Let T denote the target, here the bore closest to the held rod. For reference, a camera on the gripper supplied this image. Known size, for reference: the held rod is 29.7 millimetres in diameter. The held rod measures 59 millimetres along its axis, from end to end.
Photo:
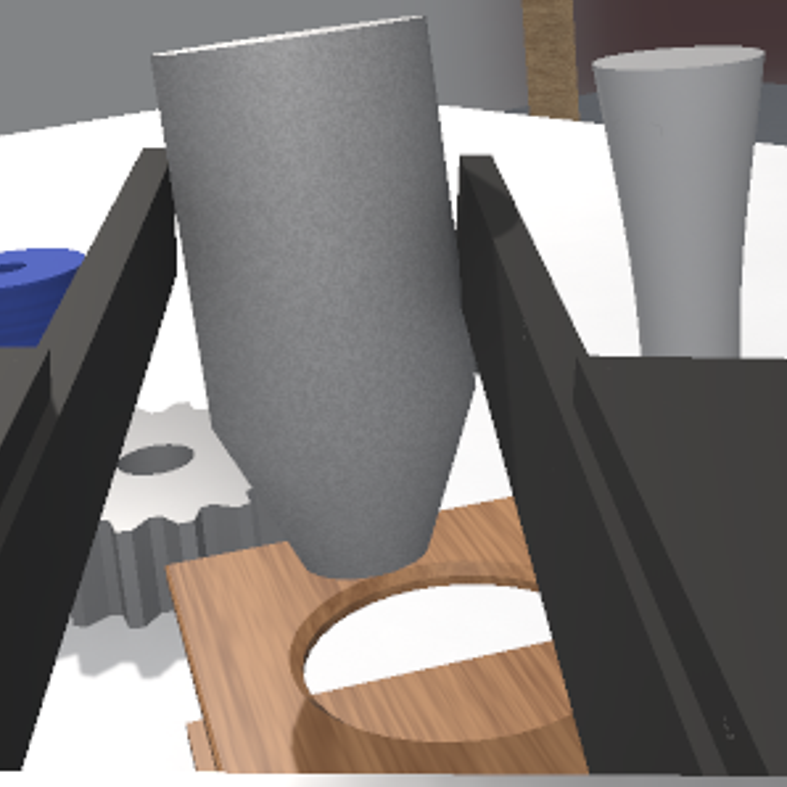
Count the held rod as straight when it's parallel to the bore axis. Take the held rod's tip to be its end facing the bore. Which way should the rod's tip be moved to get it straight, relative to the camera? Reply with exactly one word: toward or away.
away

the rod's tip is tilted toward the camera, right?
yes

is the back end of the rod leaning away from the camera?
yes

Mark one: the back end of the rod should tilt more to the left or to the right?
right

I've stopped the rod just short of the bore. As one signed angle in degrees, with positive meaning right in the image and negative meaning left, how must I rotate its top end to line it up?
3°

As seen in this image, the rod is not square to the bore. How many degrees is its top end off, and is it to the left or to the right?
3 degrees, to the left

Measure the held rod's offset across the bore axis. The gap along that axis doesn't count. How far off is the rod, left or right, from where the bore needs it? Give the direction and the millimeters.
9.2 mm left

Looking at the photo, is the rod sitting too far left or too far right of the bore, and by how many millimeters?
Too far left, 9.2 mm

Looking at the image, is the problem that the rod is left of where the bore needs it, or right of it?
It's left of it.

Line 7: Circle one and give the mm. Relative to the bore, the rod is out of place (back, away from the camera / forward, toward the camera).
Back, away from the camera, 7.7 mm

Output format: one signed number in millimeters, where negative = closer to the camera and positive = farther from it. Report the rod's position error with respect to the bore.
7.7

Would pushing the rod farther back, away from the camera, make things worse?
Yes
